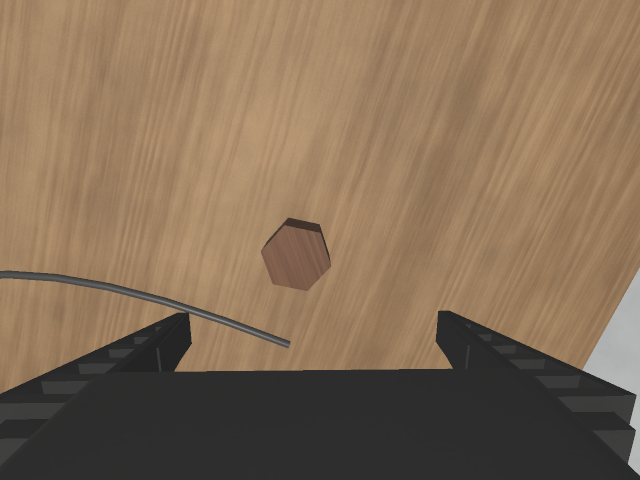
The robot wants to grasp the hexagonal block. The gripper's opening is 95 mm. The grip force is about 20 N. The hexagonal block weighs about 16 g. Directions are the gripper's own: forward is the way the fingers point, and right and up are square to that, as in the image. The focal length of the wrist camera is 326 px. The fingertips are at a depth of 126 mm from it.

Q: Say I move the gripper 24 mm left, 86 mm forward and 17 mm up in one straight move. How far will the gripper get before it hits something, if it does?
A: About 86 mm
